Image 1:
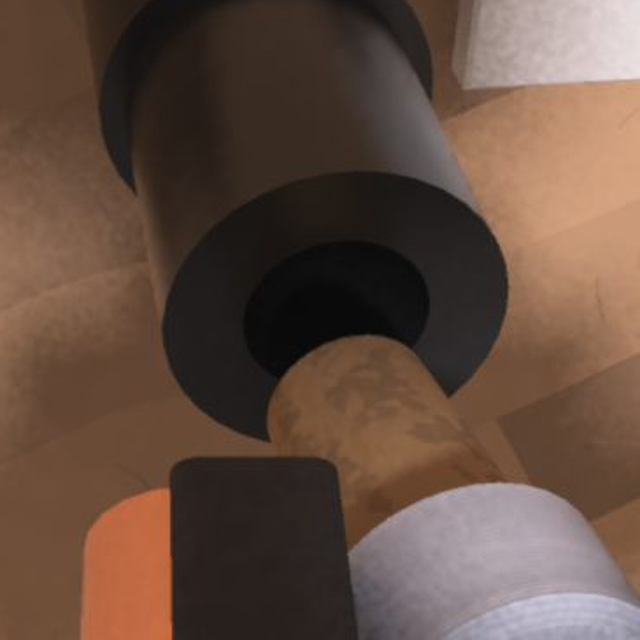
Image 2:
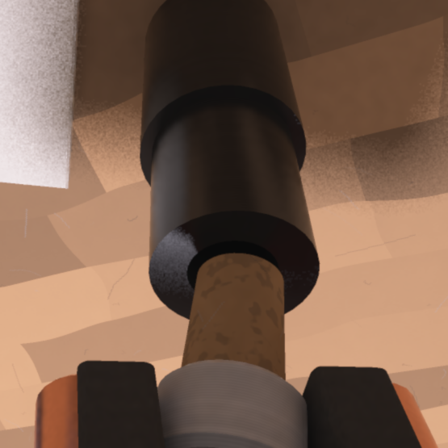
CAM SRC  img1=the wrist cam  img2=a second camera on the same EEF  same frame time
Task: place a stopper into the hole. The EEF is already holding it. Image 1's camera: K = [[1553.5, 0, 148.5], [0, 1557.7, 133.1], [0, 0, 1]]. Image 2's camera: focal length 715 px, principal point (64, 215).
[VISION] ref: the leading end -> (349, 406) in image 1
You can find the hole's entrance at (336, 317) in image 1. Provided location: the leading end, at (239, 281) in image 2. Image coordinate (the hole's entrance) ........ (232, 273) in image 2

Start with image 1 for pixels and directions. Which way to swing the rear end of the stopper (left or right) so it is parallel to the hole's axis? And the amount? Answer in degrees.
Left, 8°
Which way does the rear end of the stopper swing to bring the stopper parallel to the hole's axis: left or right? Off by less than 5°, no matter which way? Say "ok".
Left
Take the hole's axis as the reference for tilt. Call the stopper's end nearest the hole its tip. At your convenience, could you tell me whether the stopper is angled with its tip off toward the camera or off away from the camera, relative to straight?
Away
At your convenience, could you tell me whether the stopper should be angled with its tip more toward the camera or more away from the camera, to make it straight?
Toward
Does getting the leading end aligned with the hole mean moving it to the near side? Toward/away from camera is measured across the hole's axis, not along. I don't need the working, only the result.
Yes
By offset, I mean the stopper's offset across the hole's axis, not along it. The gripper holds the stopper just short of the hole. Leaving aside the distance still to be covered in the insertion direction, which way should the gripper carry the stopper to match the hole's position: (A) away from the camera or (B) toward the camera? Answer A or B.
B
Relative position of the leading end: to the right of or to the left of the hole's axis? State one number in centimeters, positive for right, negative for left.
-0.1
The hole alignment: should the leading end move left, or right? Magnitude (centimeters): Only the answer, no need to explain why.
Right, 0.1 cm
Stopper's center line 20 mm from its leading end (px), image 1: (474, 634)
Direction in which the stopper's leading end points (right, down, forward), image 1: [-0.22, -0.45, 0.87]
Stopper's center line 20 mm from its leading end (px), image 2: (228, 421)
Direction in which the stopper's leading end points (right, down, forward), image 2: [0.22, -0.71, 0.67]
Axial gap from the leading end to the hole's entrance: 0.5 cm
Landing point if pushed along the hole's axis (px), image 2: (237, 255)
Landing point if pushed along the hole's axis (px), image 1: (333, 357)
